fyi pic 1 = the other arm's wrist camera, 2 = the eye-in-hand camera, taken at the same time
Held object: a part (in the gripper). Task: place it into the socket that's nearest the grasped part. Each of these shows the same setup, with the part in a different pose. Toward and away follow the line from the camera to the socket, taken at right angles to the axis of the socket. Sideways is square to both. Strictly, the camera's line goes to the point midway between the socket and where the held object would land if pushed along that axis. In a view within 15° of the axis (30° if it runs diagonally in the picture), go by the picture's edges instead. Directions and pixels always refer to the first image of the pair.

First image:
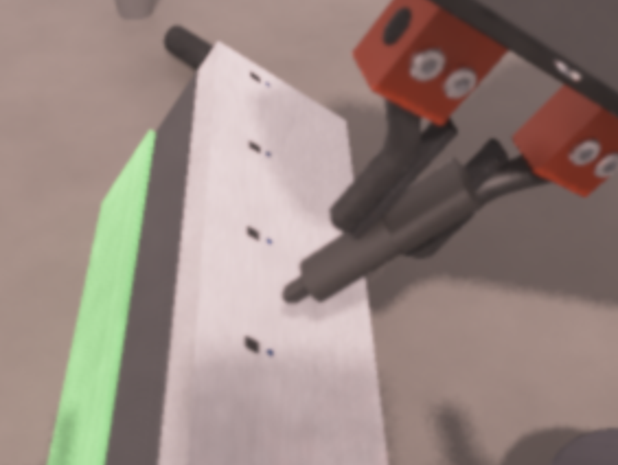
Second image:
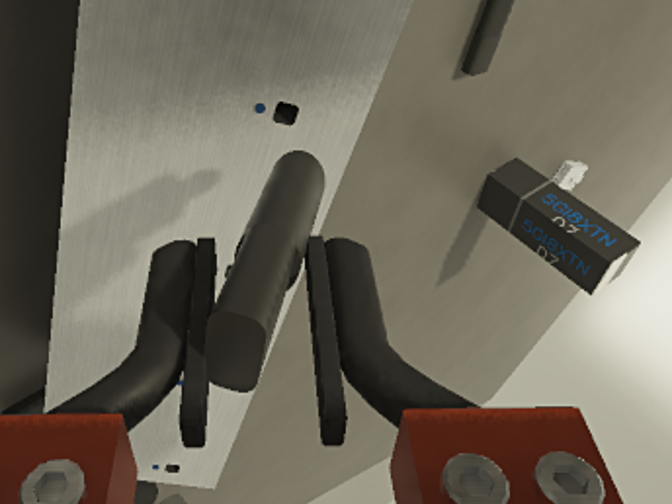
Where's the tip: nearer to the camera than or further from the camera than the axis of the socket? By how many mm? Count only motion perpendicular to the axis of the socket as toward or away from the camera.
Nearer, 1.4 mm
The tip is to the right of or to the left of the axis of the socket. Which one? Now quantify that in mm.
Left, 2.1 mm
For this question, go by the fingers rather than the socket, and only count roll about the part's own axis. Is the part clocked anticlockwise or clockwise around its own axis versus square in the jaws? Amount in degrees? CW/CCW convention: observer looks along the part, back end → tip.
Clockwise, 8 deg
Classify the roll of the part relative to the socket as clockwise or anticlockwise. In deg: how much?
Anticlockwise, 8 deg
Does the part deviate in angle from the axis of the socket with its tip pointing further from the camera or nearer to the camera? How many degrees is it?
Nearer, 9 deg
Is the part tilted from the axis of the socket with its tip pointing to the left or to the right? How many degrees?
Left, 12 deg
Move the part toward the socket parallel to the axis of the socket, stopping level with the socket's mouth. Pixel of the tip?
(243, 341)
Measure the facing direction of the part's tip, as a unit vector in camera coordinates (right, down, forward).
[-0.73, 0.45, 0.51]

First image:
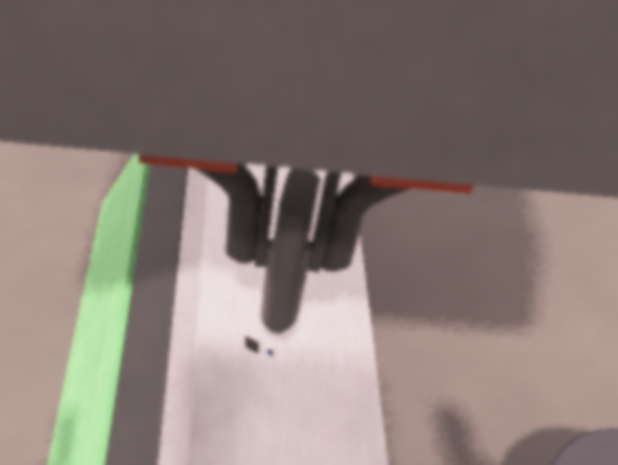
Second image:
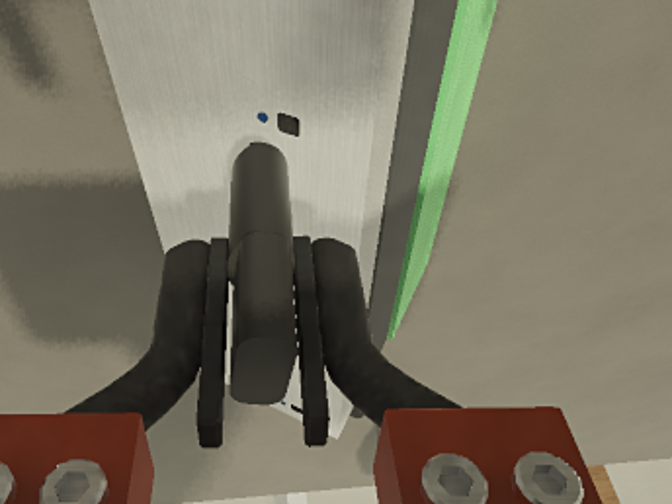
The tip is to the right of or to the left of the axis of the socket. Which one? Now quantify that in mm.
Right, 1.7 mm
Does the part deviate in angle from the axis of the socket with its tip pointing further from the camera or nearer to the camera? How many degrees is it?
Further, 26 deg
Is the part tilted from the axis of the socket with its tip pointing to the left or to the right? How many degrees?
Right, 19 deg
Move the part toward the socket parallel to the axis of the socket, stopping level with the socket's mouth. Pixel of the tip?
(258, 348)
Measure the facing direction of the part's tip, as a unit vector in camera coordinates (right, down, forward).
[-0.03, 0.52, 0.86]

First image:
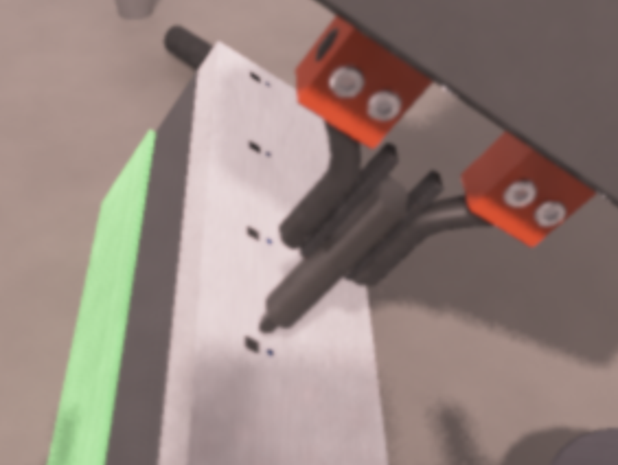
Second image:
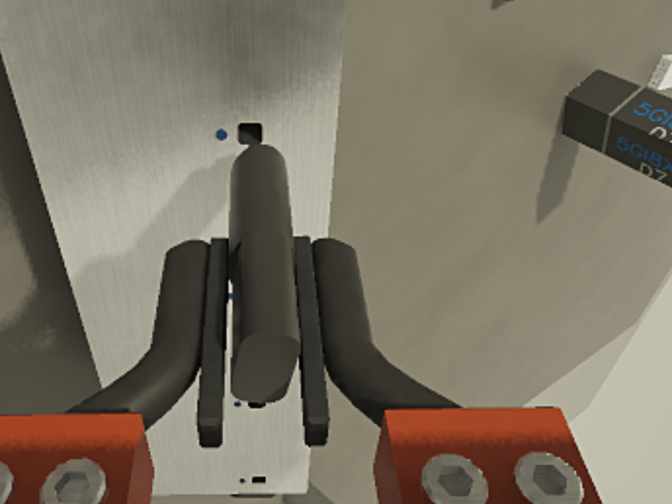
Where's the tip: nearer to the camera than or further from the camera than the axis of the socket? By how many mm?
Nearer, 1.1 mm
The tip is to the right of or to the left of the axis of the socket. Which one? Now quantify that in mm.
Left, 0.8 mm
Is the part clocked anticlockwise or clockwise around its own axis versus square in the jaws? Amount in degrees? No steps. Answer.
Clockwise, 11 deg
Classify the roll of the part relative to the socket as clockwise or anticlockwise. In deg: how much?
Clockwise, 11 deg
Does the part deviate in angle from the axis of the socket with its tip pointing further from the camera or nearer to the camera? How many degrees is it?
Further, 1 deg
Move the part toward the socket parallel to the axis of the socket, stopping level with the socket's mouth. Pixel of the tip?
(247, 344)
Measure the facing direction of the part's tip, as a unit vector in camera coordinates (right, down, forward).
[-0.52, 0.54, 0.66]
